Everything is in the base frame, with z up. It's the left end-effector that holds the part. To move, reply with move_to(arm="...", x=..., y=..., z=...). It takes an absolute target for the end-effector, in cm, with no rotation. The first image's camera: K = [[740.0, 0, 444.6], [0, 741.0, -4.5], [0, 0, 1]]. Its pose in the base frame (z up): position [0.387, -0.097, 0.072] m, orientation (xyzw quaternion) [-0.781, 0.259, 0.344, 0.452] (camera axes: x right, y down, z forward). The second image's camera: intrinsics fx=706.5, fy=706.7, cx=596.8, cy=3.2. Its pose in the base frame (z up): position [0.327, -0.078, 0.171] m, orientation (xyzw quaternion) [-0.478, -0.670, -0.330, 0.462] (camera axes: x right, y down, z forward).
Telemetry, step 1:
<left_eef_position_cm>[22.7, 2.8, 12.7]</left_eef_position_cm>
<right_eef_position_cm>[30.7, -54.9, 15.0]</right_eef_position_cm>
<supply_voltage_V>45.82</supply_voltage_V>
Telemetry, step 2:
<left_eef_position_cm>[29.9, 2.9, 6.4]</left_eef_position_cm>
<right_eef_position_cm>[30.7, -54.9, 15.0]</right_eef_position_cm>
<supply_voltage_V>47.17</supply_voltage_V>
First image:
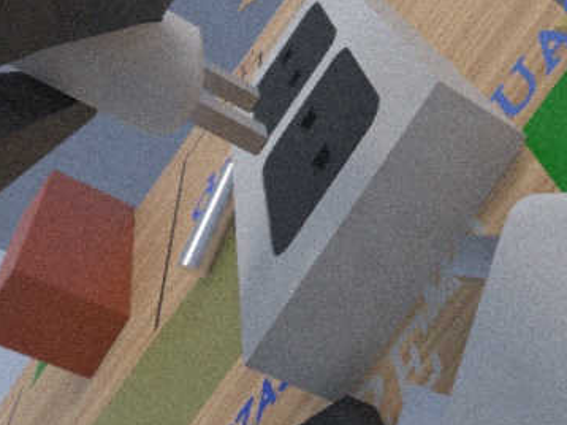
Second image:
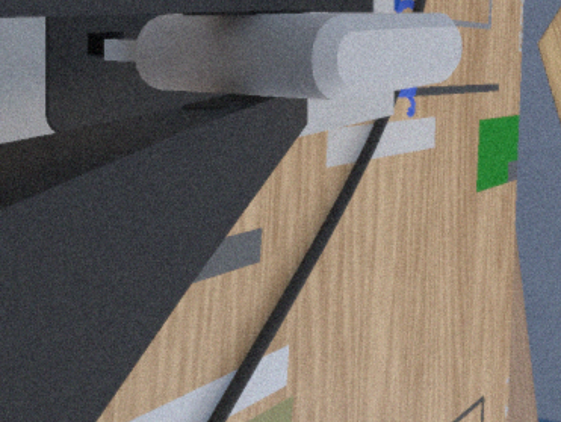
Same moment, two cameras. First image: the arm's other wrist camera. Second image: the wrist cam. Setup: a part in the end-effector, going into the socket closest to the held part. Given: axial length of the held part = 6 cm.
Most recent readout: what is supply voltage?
47.17 V
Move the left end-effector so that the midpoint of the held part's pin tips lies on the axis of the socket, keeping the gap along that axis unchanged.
move_to(arm="left", x=29.6, y=3.6, z=6.4)
